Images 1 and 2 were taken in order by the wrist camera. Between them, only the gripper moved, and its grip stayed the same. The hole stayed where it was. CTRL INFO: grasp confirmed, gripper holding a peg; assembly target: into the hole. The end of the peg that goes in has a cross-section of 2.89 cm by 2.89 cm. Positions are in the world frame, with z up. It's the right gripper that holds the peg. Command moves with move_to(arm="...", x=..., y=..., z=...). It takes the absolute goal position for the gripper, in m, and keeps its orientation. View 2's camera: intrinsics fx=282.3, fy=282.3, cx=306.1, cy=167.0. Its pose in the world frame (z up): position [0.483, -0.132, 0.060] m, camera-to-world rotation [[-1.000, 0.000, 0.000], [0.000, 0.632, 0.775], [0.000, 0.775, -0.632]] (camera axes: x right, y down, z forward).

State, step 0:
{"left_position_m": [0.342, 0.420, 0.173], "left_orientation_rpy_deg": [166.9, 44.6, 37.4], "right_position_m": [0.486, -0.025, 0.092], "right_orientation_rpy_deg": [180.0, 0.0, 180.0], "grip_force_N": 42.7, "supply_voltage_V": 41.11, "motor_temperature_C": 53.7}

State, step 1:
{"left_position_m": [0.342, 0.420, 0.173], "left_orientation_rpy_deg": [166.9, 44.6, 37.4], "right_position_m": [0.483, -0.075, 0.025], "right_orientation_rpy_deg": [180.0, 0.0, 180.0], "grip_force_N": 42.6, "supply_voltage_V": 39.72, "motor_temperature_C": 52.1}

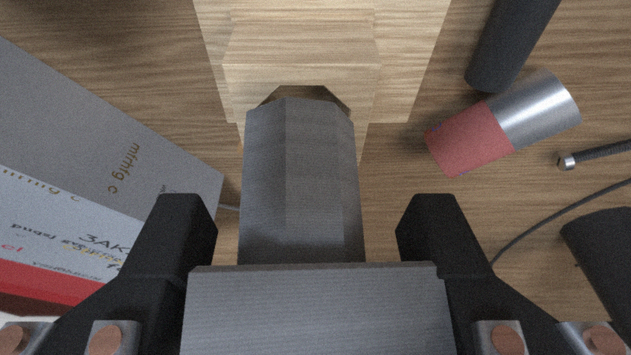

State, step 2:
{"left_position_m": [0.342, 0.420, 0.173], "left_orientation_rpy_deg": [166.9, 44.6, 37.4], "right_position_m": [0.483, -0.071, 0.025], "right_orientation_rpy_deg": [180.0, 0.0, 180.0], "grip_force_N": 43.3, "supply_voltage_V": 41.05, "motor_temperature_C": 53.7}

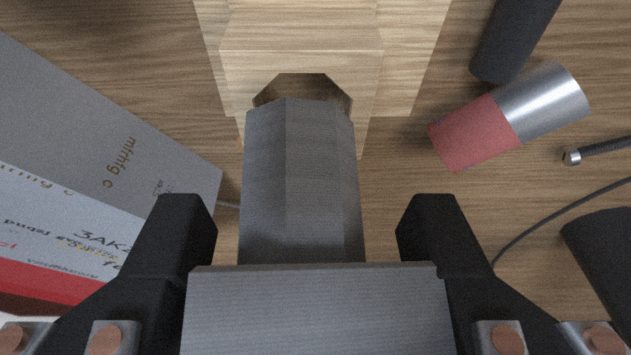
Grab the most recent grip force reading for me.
43.3 N

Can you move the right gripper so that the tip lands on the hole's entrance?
move_to(arm="right", x=0.482, y=-0.066, z=0.015)

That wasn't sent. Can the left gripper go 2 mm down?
move_to(arm="left", x=0.342, y=0.420, z=0.171)
